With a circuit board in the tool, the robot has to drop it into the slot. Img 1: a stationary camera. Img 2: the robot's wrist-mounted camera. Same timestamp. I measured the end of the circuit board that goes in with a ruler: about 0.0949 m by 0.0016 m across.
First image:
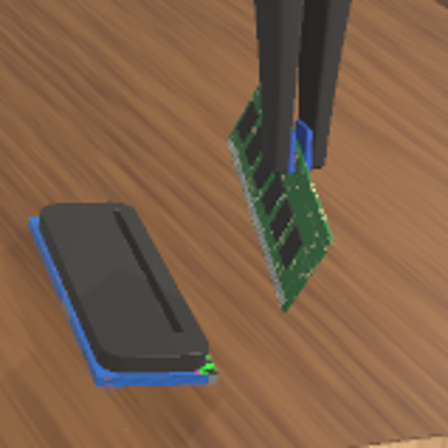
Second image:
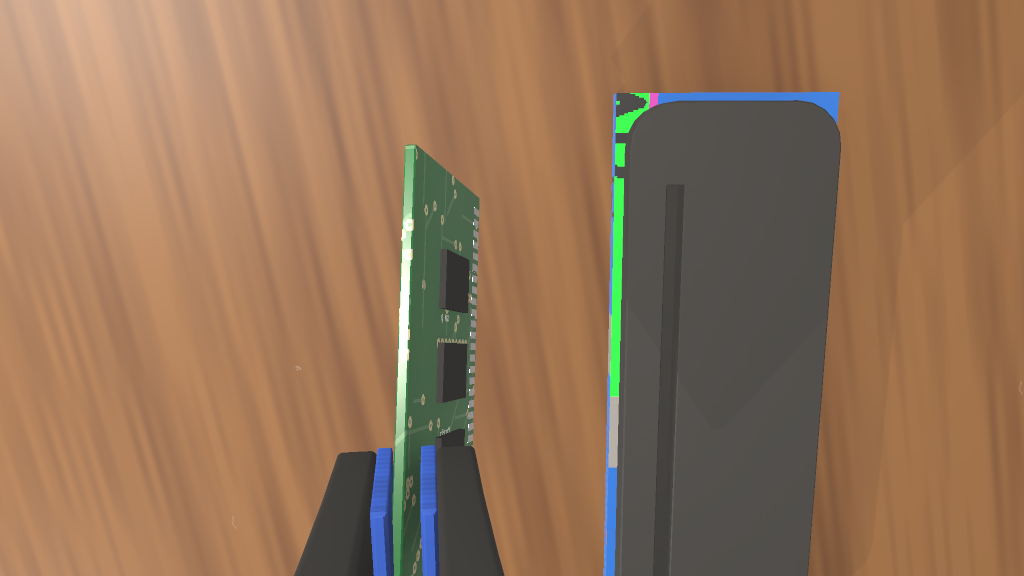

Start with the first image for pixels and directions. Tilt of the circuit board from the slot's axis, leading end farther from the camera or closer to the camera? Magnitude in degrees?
Farther, 11°
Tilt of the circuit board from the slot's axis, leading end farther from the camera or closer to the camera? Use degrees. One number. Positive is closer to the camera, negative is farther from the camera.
-11
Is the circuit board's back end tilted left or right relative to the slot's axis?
Right
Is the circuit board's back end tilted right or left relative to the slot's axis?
Right
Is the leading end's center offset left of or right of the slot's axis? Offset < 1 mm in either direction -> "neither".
Right
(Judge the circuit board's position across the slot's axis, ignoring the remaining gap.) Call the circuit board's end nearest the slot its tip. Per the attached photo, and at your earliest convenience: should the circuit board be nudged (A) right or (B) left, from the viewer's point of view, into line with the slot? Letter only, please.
B
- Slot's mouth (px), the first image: [145, 267]
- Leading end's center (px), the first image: [254, 222]
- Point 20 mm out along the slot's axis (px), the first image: [152, 221]
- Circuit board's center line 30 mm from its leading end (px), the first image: [291, 163]
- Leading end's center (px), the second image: [468, 462]
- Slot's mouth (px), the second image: [667, 426]
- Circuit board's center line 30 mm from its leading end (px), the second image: [414, 493]
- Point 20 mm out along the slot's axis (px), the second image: [690, 468]
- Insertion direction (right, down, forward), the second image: [0.00, -0.19, 0.98]
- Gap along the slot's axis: 18.6 mm
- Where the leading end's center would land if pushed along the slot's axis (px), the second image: [473, 424]
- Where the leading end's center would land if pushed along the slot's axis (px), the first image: [245, 265]
